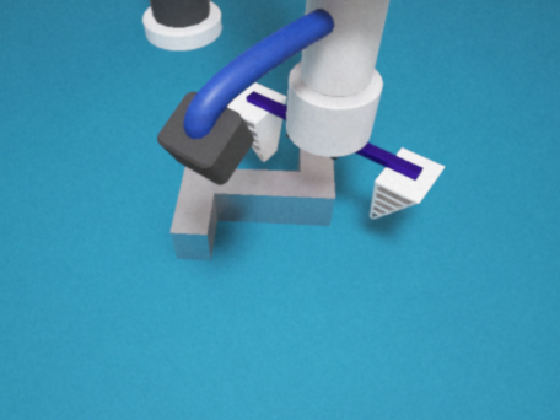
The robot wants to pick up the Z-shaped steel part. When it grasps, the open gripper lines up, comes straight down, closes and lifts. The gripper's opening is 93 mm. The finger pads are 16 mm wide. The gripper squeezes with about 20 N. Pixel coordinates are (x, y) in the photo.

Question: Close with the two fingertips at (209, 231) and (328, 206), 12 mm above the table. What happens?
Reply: A finger hits the Z-shaped steel part on the way in.
